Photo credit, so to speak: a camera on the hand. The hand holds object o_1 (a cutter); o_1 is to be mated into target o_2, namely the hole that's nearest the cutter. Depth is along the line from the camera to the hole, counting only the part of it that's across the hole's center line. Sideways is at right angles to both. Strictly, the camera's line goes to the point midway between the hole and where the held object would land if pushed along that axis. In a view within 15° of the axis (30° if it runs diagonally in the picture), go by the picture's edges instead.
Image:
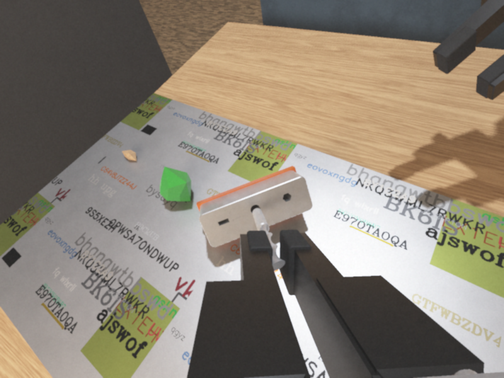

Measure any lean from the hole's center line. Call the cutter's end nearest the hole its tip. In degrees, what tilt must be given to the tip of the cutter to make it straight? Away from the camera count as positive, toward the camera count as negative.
-9°

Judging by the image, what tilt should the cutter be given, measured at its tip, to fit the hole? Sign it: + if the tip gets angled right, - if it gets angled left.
-2°

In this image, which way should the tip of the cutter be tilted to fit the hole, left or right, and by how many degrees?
Left, 2 degrees
